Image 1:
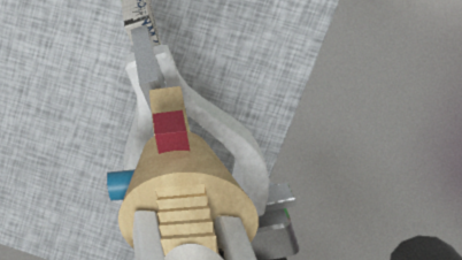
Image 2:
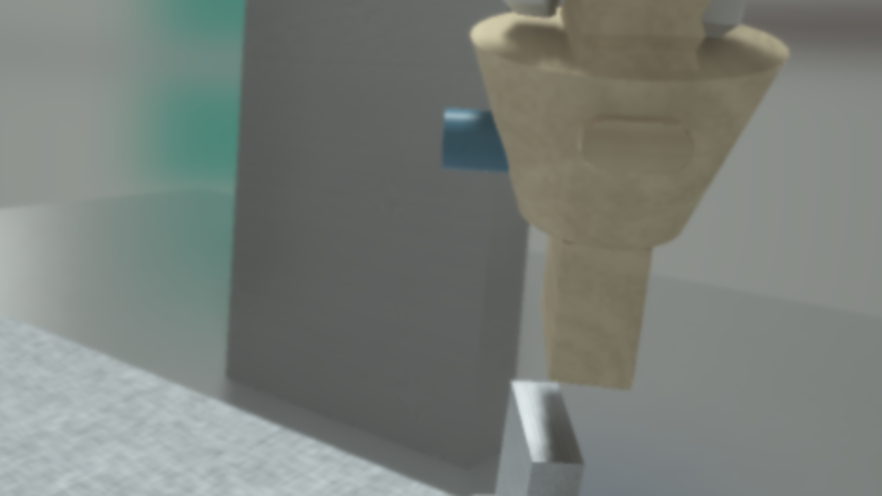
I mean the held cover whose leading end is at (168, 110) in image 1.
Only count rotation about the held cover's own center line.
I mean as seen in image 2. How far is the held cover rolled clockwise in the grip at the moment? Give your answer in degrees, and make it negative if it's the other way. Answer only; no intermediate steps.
-15
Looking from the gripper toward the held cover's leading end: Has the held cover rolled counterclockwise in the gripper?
yes
